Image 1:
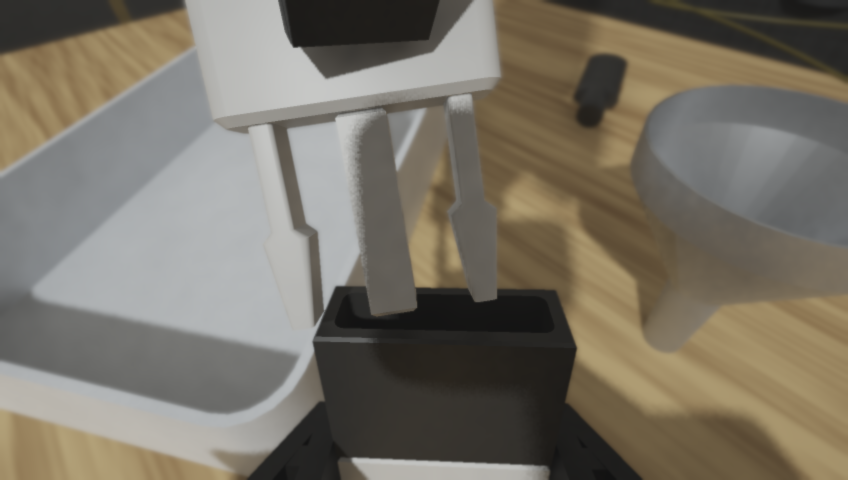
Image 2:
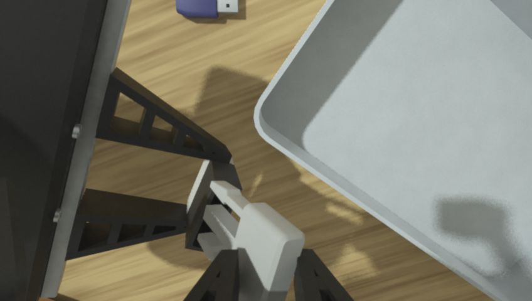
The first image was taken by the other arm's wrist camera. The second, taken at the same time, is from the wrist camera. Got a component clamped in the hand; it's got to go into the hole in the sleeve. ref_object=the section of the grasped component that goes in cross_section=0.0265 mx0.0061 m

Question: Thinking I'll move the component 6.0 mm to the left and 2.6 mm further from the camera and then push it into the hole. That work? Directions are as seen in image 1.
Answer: Not yet. That move goes the wrong way. Swing the component's rear end 7° to the right and 20° nearer to the camera, pivoting on its tip. Twist it 7° clockwise, as seen from its rear end. Move the component 6.0 mm to the right and 2.6 mm further from the camera. Then guide it straight in.
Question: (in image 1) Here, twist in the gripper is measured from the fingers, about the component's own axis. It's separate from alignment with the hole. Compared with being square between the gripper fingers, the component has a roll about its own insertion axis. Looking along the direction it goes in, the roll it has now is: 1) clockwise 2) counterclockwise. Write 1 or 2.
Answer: 1
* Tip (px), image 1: [395, 306]
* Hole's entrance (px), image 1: [443, 311]
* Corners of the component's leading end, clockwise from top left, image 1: [304, 312], [487, 284], [497, 299], [291, 331]
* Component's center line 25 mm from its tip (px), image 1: [359, 92]
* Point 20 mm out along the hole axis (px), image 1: [443, 164]
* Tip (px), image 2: [211, 210]
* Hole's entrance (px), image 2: [213, 220]
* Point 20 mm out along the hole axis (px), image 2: [217, 257]
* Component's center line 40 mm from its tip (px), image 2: [277, 286]
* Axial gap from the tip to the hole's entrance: 3.2 mm
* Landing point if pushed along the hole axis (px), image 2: [211, 206]
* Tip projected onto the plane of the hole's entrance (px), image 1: [397, 326]
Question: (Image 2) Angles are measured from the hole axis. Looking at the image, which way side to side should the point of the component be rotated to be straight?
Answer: Right
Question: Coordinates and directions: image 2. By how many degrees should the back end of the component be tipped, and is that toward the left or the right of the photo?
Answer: 21°, toward the left.
